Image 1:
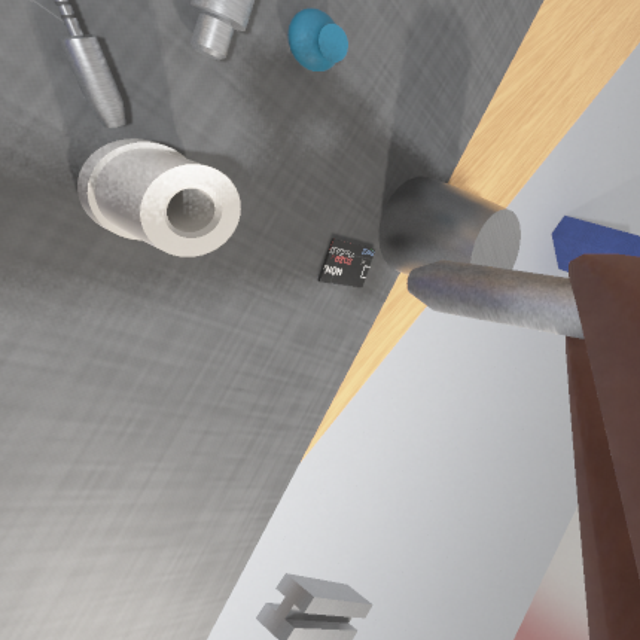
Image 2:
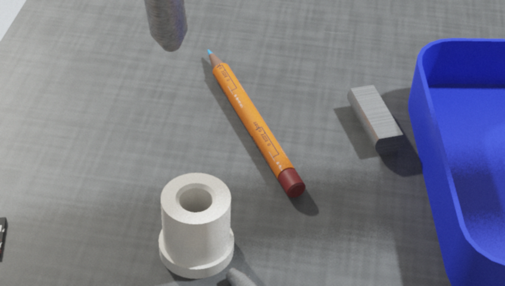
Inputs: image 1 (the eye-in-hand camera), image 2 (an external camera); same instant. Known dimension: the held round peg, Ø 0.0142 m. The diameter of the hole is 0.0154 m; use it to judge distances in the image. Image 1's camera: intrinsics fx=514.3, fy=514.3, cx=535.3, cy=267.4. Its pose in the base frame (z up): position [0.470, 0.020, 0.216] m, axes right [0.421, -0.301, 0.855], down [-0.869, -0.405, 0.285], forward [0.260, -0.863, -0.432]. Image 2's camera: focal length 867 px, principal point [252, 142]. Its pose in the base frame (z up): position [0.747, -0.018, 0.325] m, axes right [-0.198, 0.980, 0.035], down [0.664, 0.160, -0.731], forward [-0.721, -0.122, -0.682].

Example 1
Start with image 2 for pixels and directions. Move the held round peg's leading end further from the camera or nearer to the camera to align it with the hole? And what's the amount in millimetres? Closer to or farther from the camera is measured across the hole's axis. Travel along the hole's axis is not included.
further, 4.5 mm

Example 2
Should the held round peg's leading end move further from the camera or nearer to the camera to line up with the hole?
further

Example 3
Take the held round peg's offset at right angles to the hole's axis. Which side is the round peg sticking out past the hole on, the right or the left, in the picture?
left

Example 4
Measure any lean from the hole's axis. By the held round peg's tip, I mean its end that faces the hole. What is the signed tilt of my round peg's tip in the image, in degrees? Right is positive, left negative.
4.9°

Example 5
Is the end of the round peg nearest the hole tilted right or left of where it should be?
right

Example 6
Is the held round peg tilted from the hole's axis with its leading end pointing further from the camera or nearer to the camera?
further

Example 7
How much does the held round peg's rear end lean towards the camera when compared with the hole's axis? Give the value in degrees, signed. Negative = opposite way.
9.8
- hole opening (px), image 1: [194, 211]
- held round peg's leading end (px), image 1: [414, 281]
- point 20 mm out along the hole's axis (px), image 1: [229, 226]
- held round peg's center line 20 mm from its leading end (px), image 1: [478, 291]
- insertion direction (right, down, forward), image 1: [-0.86, -0.29, 0.43]
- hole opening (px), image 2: [195, 197]
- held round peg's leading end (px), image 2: [171, 44]
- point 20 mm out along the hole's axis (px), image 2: [195, 166]
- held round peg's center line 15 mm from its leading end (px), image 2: [166, 16]
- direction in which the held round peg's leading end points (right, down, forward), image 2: [0.04, 0.60, 0.80]
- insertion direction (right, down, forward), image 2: [-0.03, 0.73, 0.68]
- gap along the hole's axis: 89.9 mm
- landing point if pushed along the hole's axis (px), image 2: [177, 205]
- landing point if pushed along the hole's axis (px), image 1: [223, 205]
